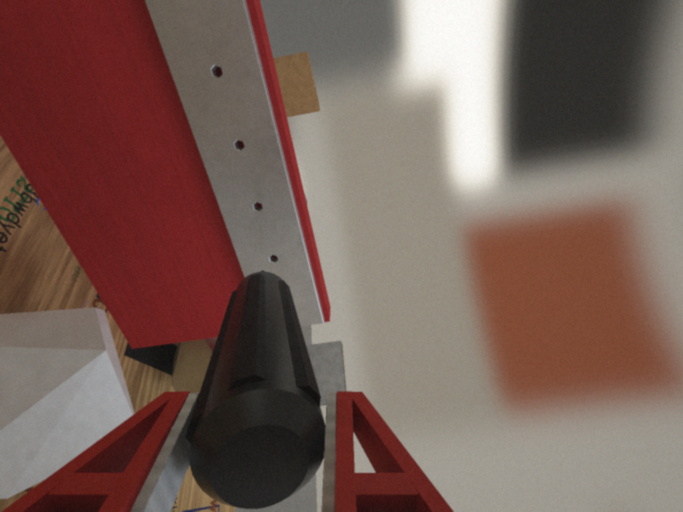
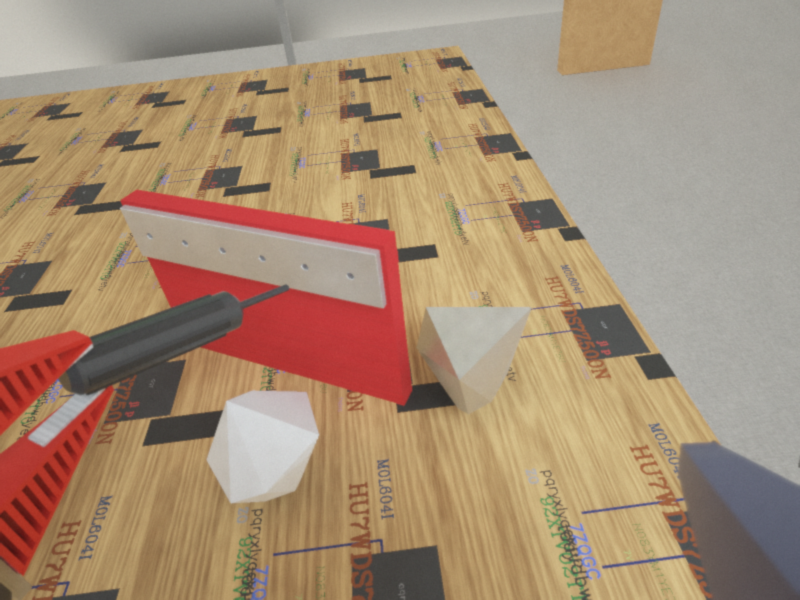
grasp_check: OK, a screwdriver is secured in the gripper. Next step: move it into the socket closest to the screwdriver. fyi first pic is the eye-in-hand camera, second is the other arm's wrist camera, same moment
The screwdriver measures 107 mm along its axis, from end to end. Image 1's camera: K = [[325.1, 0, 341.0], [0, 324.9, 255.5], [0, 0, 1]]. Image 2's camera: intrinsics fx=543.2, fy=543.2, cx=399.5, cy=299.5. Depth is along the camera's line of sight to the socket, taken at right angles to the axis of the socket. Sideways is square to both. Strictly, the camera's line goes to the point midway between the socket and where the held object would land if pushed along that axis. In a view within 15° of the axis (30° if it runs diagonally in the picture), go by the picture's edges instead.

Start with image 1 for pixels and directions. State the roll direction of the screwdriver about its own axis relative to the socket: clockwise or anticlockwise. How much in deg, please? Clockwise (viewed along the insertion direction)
Can't tell exactly from this view: somewhere between 30 deg clockwise and 3 deg anticlockwise. A closer look or another angle would help.
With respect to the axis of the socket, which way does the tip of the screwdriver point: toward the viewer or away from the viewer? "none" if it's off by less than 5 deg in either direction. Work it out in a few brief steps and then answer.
If it were straight, the screwdriver would be seen about 33° from end-on
It's seen about 13° from end-on
Its rear end leans 33 - 13 = 20° toward the viewer, so its tip points away from the viewer
Final answer: away
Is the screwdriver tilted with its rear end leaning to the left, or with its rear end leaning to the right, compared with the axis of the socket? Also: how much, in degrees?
right, 5 deg
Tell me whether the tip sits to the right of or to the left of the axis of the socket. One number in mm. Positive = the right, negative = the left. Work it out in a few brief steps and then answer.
Tip at x=262, y=274, socket at x=273, y=258
Gap along the axis ≈ 15.8 mm
Pushed straight in, it lands at x=269, y=257
Its miss has a component of 4.0 px to the left
Scale that way ≈ 2.1 px/mm
Offset = 4.0 / 2.1 = 1.9 mm
Final answer: -1.9
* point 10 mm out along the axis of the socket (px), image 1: x=269, y=269
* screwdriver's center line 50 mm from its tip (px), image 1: x=262, y=313
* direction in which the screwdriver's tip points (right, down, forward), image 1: [-0.23, -0.18, 0.96]
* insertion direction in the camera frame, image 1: [0.00, -0.46, 0.89]
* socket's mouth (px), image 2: x=304, y=267
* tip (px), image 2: x=287, y=287
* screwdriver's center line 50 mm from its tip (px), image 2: x=200, y=321
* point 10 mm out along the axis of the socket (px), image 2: x=294, y=278
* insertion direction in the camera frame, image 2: [0.39, -0.61, 0.68]
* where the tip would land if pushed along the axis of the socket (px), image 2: x=303, y=269
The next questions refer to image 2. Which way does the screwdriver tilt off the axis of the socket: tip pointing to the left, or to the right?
right
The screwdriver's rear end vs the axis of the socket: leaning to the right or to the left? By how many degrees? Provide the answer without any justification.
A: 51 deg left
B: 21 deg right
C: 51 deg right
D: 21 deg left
D
